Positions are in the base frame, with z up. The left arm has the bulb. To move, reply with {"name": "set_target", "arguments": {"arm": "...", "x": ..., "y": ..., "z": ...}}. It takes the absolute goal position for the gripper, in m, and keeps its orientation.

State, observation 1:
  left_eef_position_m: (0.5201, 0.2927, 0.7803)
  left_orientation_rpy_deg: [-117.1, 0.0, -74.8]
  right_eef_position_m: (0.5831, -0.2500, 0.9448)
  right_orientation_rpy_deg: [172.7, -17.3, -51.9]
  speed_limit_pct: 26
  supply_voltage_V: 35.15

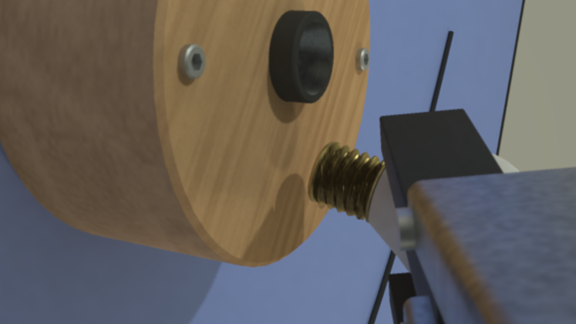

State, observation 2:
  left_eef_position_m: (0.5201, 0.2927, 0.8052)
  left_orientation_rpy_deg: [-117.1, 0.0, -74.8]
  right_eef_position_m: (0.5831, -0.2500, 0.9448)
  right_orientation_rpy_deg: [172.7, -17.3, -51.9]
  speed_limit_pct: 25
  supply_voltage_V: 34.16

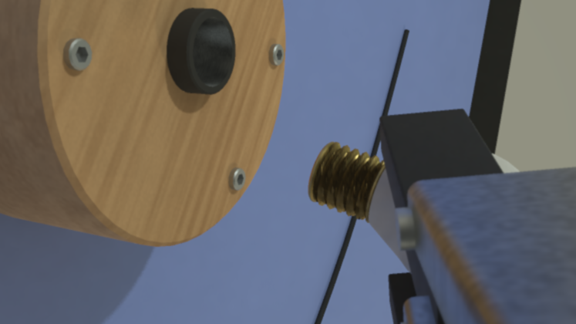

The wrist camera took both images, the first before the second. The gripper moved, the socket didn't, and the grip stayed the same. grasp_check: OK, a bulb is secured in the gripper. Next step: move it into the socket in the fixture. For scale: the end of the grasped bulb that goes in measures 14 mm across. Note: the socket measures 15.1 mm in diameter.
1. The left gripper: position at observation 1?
(0.5201, 0.2927, 0.7803)
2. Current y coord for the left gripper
0.2927 m
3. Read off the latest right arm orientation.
[172.7, -17.3, -51.9]
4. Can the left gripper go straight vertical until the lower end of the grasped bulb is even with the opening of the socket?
{"name": "set_target", "arguments": {"arm": "left", "x": 0.5201, "y": 0.2927, "z": 0.7787}}
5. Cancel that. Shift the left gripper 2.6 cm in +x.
{"name": "set_target", "arguments": {"arm": "left", "x": 0.5461, "y": 0.2927, "z": 0.8052}}
